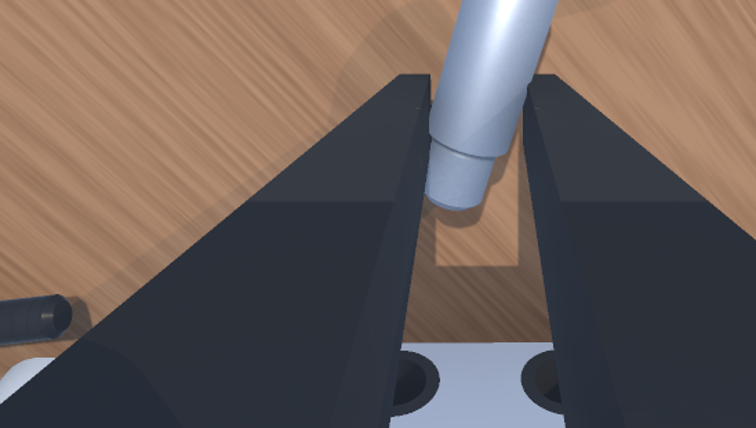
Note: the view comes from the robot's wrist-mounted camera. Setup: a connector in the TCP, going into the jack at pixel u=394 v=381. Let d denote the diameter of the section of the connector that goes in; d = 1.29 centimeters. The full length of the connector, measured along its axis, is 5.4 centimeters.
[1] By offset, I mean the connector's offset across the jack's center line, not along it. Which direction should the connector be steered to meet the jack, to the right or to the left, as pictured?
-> It should be steered to the left.
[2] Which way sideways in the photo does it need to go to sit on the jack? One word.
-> left
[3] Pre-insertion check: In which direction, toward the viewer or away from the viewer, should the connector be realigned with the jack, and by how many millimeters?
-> Toward the viewer, 8.2 mm
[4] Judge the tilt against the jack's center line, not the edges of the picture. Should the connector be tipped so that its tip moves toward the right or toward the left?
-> Its tip should move toward the right.
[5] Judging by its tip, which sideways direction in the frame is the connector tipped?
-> Left
